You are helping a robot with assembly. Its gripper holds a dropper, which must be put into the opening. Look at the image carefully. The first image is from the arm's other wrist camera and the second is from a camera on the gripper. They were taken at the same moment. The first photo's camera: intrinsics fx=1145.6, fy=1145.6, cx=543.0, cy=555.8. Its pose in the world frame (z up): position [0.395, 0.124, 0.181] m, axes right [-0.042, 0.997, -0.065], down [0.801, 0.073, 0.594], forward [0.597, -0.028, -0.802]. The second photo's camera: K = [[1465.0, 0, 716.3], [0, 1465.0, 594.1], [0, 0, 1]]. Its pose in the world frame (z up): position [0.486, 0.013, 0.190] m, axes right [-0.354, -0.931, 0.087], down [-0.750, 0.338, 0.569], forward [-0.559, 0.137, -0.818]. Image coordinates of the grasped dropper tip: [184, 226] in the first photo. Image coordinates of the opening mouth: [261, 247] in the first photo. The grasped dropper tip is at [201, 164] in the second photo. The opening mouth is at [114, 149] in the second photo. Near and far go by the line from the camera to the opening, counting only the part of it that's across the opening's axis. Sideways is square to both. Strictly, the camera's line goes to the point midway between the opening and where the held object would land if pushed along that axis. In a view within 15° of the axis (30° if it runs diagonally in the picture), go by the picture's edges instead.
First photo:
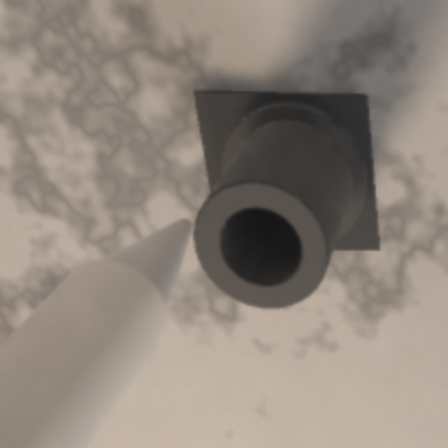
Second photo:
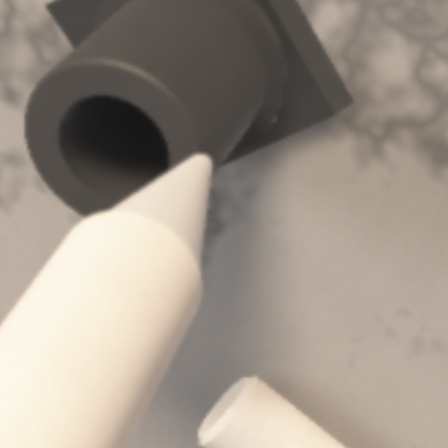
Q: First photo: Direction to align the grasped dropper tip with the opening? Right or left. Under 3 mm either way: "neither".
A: Right
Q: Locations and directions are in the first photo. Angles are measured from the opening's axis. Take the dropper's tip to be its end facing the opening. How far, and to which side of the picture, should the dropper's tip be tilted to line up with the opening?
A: 3° to the left
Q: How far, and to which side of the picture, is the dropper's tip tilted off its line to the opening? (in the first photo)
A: 3° to the right
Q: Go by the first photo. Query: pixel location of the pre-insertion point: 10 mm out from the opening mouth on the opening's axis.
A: [247, 276]
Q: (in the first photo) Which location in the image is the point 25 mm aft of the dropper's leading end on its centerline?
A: [123, 300]
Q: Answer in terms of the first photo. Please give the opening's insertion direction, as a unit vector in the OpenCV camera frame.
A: [-0.01, -0.60, 0.80]
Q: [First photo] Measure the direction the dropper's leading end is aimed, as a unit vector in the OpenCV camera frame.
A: [0.03, -0.58, 0.81]
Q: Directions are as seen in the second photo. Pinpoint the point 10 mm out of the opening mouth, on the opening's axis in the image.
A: [82, 184]
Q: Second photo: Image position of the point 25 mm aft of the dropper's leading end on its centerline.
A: [140, 263]
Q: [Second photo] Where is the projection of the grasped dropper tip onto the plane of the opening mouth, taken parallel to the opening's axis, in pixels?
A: [209, 153]
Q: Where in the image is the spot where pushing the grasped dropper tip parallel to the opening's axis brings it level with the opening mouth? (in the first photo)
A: [190, 217]
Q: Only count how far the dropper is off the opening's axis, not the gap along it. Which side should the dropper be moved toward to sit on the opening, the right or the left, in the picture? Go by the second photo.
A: left
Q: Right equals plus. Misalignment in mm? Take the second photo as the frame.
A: 10.0 mm
